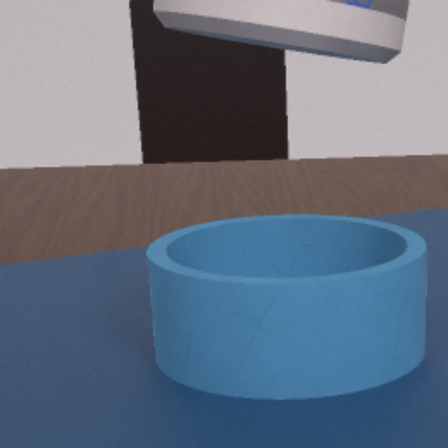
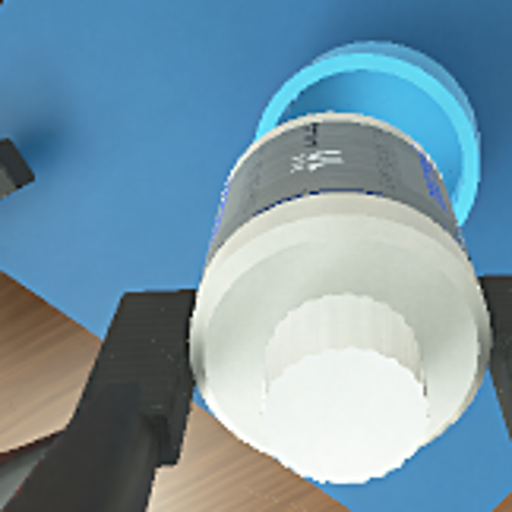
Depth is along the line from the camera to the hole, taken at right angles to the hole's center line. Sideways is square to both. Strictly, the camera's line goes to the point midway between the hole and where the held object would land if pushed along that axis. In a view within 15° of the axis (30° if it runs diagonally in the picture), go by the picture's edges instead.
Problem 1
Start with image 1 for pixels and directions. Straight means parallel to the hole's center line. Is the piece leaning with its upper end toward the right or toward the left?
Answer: Its upper end is leaning toward the right.
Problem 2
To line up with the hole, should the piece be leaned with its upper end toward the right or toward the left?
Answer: Its upper end should be leaned toward the left.
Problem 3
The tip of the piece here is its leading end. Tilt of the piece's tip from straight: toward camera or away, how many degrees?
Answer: Toward, 6°
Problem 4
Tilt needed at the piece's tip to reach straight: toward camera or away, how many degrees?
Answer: Away, 6°
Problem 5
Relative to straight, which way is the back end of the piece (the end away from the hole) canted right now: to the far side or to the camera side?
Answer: Far side
